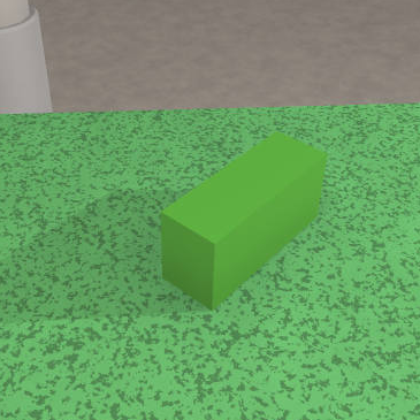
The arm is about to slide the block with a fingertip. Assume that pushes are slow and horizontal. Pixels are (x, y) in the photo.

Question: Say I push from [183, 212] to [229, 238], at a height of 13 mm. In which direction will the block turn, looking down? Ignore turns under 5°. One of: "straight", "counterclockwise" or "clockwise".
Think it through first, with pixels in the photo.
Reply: In the photo, it goes mostly right.
The center of mass is at [246, 214]. Projected to the push's height, it's at [245, 230].
The push's line passes below the center of mass.
Pushing right, below the center of mass, turns it counterclockwise.
Answer: counterclockwise
